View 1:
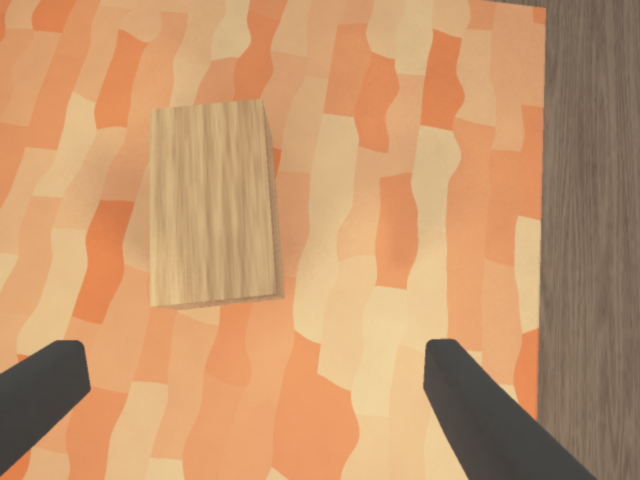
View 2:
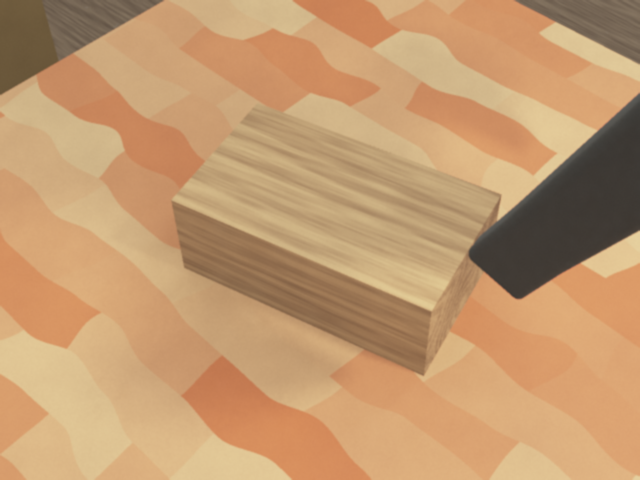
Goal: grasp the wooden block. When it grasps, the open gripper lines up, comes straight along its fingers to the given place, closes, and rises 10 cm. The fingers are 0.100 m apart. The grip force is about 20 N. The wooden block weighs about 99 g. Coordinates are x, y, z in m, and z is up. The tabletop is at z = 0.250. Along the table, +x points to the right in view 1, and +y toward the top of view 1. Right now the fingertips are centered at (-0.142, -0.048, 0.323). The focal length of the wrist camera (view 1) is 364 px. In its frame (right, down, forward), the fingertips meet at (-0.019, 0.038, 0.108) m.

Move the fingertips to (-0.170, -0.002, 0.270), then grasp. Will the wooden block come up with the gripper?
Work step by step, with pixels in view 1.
Open fingertips: (113, 252) and (327, 251)
Their height above the table: 0.020 m
Way in: clear.
The fingers overlap it by 0.020 m from their tips.
Width at the pads: 0.054 m
Once gripped, the pads press on it about 5° from head-on.
Weight: about 99 g
Center of mass: (220, 208)
The pads can hold that.
Answer: Yes

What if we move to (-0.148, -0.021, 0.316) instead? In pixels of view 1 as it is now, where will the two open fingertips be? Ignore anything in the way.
(93, 280) and (395, 279)

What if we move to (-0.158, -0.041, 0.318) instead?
(49, 343) and (368, 342)

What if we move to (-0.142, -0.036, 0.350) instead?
(21, 330) and (452, 329)

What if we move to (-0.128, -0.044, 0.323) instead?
(138, 355) and (472, 354)
